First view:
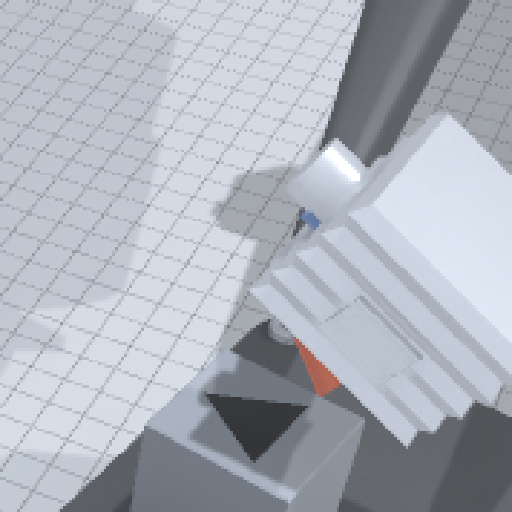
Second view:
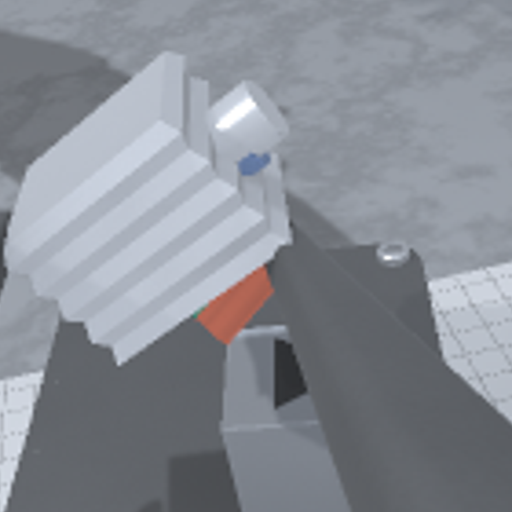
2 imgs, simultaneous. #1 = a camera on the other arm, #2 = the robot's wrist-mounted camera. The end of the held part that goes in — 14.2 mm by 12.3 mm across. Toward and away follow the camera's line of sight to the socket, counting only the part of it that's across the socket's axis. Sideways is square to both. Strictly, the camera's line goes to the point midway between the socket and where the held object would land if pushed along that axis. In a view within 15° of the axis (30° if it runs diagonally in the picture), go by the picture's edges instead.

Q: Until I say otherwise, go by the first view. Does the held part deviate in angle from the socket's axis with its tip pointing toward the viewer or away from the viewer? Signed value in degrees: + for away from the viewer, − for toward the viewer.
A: 12
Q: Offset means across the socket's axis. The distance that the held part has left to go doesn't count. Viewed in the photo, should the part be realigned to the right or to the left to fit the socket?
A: Left
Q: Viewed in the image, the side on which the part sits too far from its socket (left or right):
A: Right
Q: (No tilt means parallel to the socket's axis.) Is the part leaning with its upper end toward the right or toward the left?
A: Its upper end is leaning toward the right.
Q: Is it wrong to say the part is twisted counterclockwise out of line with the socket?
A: No
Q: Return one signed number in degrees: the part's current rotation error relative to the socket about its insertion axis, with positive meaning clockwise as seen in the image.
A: -5
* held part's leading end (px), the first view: x=321, y=349
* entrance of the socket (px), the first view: x=255, y=420
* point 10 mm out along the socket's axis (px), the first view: x=267, y=372
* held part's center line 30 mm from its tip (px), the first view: x=472, y=248
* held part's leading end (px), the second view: x=247, y=300
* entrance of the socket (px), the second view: x=304, y=369
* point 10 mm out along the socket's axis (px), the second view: x=295, y=319
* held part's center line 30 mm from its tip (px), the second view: x=102, y=162
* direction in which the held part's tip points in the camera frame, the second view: [0.68, 0.65, 0.33]
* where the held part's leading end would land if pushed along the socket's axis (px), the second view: x=265, y=384
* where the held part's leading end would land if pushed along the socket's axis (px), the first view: x=299, y=429
